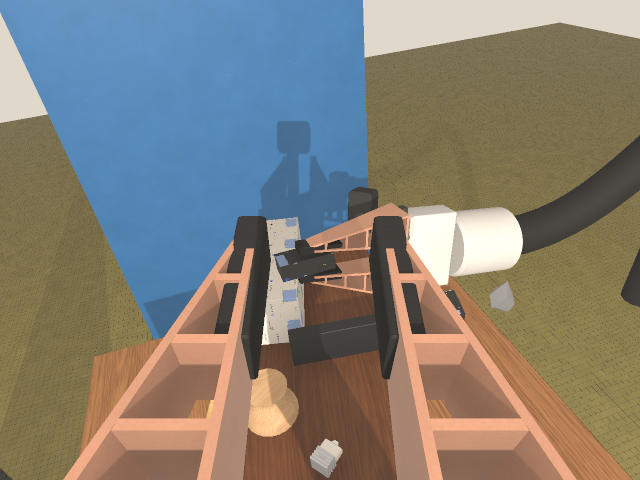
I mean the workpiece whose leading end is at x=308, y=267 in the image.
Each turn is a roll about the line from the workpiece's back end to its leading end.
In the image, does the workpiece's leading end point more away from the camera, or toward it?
toward
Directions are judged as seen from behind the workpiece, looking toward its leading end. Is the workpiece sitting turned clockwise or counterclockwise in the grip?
clockwise
